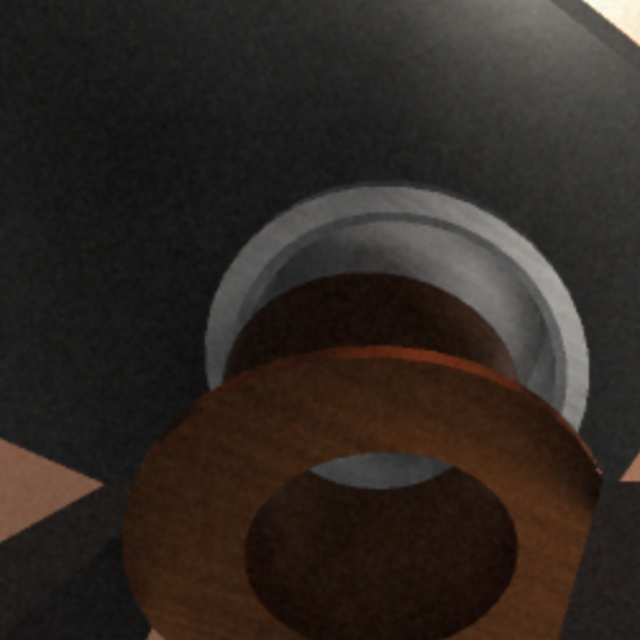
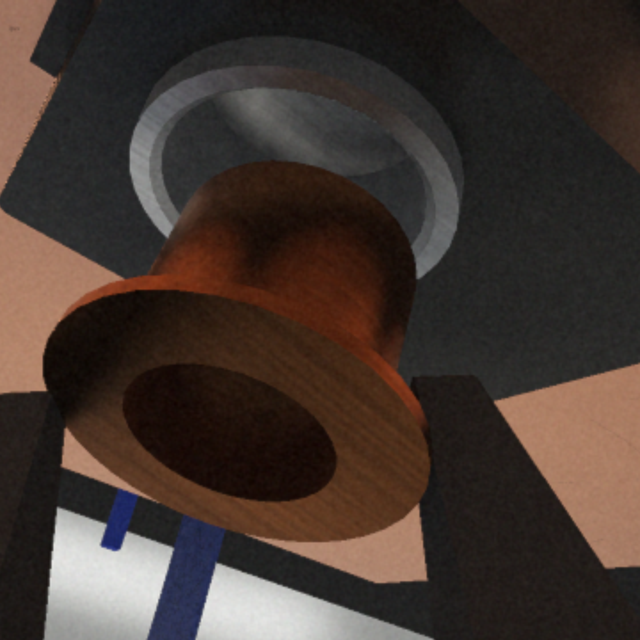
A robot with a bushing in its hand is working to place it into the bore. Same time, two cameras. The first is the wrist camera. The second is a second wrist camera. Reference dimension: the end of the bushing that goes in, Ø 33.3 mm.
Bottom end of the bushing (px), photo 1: [378, 402]
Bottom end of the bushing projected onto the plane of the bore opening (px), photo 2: [308, 211]
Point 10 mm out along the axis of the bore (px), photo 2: [270, 265]
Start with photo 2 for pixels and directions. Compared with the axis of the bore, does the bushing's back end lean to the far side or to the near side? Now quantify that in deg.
12° to the near side
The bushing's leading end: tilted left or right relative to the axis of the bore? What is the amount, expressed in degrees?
4° right
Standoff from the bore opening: 10.1 mm
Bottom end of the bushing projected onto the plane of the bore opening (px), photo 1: [382, 376]
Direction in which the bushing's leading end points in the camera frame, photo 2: [0.30, -0.78, 0.55]
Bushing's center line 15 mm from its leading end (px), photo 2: [261, 350]
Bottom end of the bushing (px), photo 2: [292, 270]
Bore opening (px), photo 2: [287, 207]
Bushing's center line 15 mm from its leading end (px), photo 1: [382, 475]
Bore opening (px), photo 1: [407, 376]
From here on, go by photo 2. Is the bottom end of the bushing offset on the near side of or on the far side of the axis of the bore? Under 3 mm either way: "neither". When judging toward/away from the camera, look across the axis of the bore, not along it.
neither
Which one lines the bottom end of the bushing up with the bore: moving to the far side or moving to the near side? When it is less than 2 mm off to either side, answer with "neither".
neither
